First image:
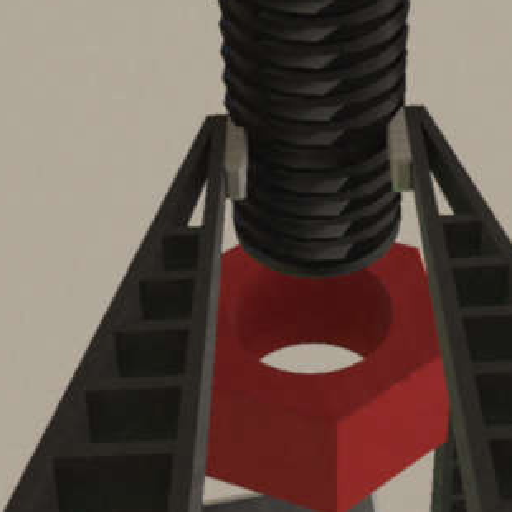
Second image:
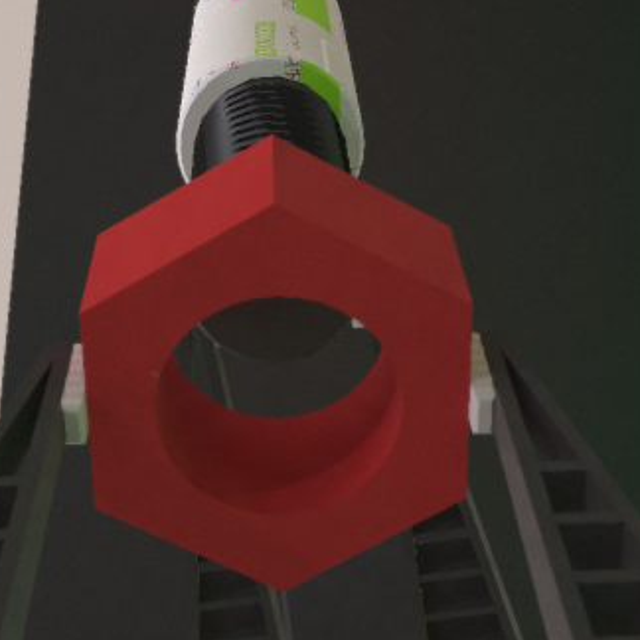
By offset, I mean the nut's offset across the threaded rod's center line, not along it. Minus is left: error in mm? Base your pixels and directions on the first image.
-1 mm

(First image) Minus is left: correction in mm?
1 mm

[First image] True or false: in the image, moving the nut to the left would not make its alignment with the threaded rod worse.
False

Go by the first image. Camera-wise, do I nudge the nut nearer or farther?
nearer

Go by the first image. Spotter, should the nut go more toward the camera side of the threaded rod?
Yes

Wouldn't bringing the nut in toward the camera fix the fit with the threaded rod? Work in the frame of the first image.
Yes
